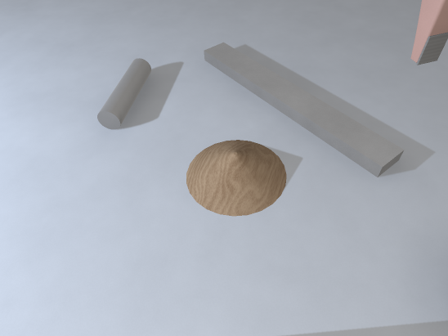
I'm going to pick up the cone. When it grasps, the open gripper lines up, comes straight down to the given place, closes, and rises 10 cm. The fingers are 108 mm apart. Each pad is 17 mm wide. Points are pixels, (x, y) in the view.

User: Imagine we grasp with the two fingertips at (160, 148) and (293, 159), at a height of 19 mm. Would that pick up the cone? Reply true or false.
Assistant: false
